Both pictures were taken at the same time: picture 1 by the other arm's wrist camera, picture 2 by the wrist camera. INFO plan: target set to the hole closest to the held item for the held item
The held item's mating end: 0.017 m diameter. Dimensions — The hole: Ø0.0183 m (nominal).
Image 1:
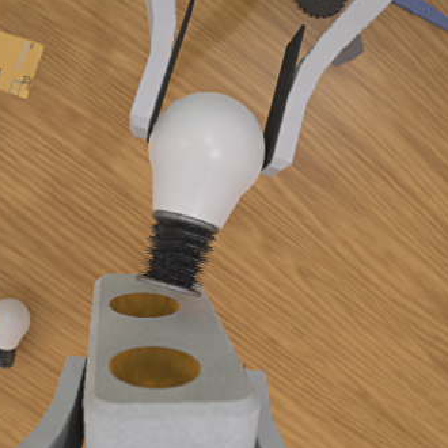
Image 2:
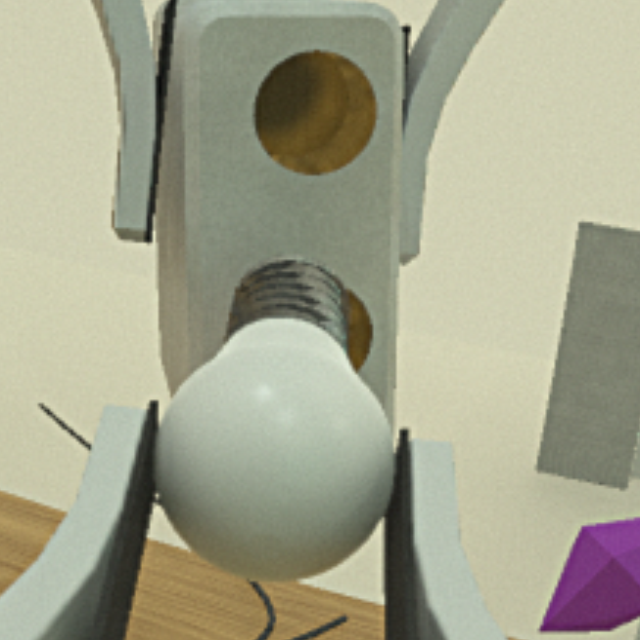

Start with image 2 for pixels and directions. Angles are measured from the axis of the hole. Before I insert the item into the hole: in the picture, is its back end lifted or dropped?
Dropped
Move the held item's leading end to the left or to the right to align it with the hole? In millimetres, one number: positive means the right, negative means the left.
4.7
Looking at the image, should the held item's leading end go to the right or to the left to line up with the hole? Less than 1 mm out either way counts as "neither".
right
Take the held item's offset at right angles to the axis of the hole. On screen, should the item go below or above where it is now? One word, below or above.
below
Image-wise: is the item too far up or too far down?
Too far up
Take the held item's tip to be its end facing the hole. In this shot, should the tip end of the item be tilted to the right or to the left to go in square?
It should be tilted to the left.
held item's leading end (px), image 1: (167, 288)
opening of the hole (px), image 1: (144, 304)
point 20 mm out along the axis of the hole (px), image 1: (147, 227)
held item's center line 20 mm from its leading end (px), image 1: (190, 208)
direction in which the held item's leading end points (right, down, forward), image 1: [-0.26, 0.96, -0.01]
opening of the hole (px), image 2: (314, 338)
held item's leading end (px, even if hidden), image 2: (291, 302)
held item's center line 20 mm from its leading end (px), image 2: (282, 386)
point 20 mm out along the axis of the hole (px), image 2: (346, 384)
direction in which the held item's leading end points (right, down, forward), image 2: [0.00, -0.51, 0.86]
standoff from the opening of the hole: 7.1 mm
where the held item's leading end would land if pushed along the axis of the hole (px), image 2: (282, 288)
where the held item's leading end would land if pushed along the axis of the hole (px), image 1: (166, 316)
